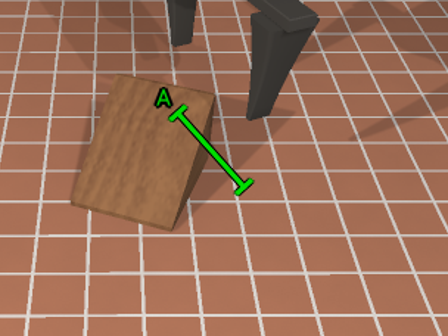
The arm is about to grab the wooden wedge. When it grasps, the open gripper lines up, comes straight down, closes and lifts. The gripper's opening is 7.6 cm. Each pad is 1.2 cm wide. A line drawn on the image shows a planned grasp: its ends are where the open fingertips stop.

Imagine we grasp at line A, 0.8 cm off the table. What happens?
It slips out as the fingers close.
